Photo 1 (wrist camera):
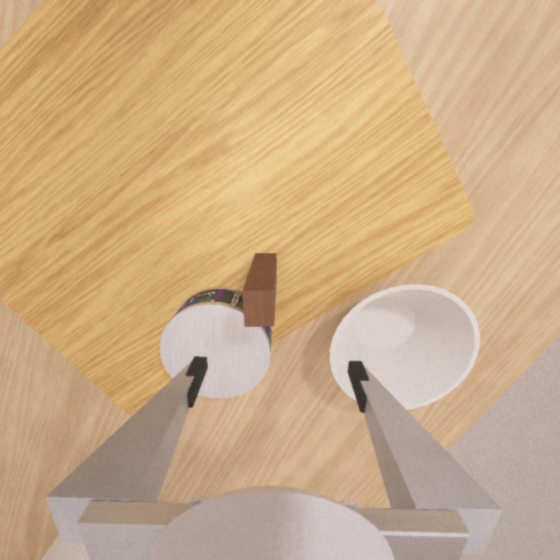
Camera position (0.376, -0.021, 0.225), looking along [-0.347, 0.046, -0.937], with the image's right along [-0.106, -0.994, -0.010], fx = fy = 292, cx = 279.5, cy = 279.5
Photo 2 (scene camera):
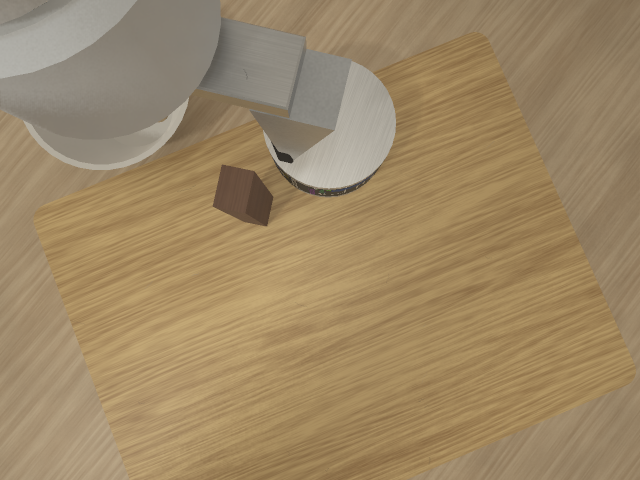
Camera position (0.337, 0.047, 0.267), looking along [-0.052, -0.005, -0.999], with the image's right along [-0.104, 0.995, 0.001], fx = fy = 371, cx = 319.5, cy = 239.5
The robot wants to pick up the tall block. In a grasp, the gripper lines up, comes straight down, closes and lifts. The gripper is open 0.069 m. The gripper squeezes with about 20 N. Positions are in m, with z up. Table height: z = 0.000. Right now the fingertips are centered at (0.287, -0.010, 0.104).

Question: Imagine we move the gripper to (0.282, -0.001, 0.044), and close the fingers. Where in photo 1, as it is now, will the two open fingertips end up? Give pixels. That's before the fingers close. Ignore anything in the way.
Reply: (217, 315) and (316, 318)

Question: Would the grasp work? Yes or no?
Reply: No

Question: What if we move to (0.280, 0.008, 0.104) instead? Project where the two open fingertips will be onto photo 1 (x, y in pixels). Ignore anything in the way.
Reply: (177, 376) and (313, 380)

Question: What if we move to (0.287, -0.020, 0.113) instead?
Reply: (226, 371) and (374, 375)

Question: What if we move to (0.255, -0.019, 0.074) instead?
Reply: (244, 372) and (353, 375)

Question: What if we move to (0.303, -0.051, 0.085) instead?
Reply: (288, 307) and (418, 311)

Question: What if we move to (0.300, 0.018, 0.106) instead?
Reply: (144, 346) and (289, 349)

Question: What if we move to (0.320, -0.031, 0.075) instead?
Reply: (248, 275) and (374, 279)

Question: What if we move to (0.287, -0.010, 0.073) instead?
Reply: (220, 330) and (336, 333)

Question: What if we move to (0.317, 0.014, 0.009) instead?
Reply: (199, 255) and (289, 258)
